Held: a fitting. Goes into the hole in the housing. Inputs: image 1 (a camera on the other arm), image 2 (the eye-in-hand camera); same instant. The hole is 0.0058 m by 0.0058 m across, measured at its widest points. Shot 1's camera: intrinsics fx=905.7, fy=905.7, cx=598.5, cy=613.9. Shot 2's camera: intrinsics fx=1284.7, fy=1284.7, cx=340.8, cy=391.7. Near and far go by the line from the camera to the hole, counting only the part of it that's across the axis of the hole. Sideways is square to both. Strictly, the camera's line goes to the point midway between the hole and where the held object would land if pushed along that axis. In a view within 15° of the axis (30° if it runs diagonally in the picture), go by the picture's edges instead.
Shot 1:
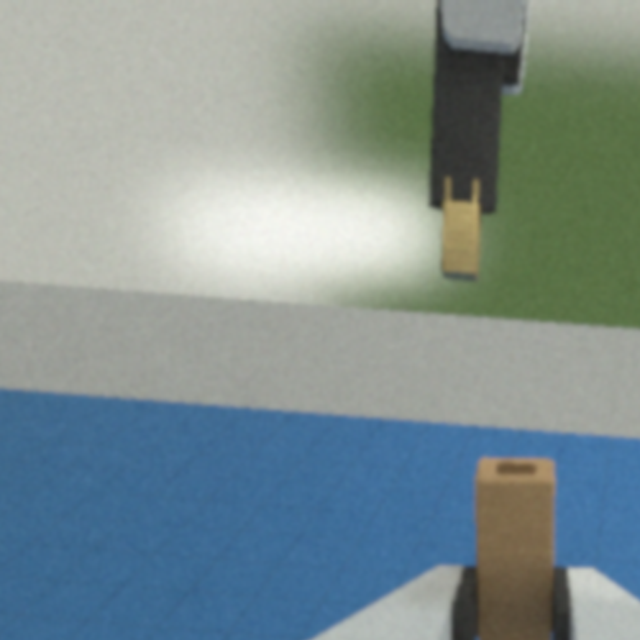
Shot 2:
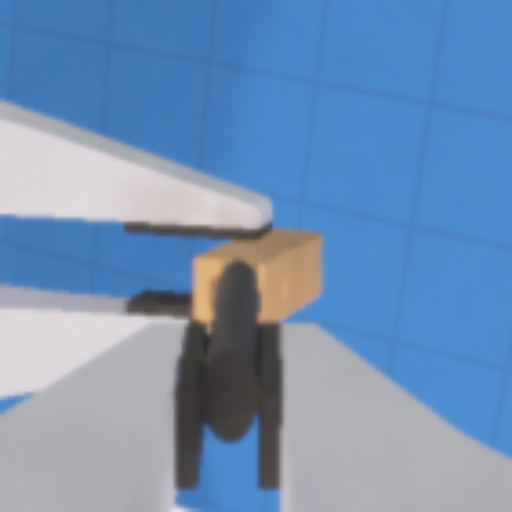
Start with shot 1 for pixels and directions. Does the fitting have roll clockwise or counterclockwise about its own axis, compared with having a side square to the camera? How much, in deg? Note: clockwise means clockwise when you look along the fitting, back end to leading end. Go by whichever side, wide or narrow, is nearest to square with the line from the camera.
Hard to tell from this view: somewhere between 28° clockwise and 5° counterclockwise. I'd look again from closer, or from another side.

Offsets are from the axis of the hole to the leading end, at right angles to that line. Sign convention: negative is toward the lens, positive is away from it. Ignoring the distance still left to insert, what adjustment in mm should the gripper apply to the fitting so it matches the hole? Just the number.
-11.6

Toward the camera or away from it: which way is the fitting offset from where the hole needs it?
Away

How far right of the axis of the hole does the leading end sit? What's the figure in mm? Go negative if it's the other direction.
-7.5

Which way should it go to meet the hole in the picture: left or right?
Right

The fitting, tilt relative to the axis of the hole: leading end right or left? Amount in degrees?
4° left

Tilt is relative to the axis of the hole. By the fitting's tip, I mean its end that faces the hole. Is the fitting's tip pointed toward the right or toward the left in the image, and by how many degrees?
Toward the left, 4°

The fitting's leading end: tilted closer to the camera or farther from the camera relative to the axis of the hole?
Closer

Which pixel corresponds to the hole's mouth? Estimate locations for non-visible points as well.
(515, 468)

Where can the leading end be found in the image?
(459, 276)

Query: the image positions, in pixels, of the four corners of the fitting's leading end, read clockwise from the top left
(439, 270), (476, 273), (478, 282), (443, 279)

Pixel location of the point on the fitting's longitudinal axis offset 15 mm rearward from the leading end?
(464, 164)

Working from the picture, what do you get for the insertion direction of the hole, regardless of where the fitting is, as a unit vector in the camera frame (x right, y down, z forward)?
[-0.04, 0.90, 0.44]

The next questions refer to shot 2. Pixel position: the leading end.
(239, 279)

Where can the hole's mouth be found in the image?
(227, 295)

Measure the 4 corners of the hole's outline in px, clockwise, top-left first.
(209, 274), (246, 278), (245, 316), (209, 312)

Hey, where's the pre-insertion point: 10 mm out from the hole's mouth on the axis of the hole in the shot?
(201, 309)

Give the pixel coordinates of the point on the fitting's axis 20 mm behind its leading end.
(235, 324)

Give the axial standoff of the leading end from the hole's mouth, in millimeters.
24.4

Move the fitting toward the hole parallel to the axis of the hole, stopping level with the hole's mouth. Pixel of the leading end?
(301, 248)

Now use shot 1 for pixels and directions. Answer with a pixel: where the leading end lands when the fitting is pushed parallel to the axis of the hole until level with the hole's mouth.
(464, 445)
